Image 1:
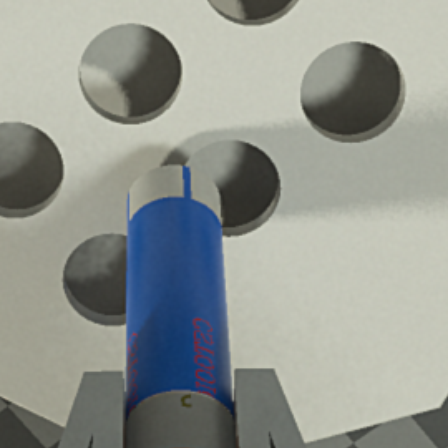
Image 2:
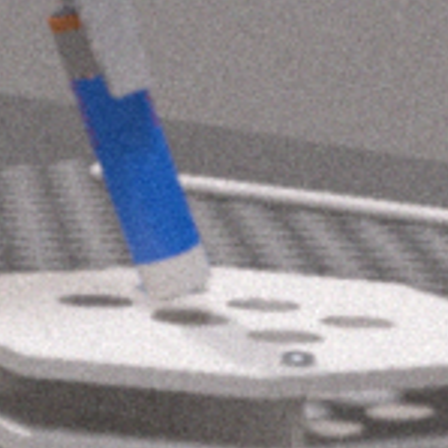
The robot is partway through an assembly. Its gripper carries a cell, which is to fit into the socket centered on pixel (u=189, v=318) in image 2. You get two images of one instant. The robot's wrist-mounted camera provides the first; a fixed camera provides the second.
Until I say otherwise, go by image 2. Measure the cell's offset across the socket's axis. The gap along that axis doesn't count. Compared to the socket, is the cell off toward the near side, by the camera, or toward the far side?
Toward the far side, 6.3 mm.
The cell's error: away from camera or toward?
Away from the camera.
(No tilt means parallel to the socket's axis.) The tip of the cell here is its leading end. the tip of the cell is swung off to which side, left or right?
right
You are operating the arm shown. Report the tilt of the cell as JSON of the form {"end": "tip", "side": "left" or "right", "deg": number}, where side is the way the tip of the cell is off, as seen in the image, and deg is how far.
{"end": "tip", "side": "right", "deg": 20}
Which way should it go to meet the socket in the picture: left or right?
Right
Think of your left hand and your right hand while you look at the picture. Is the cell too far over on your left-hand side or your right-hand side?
It's too far over on the left-hand side.
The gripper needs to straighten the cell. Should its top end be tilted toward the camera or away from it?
away
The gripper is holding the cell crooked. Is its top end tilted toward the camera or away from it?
toward
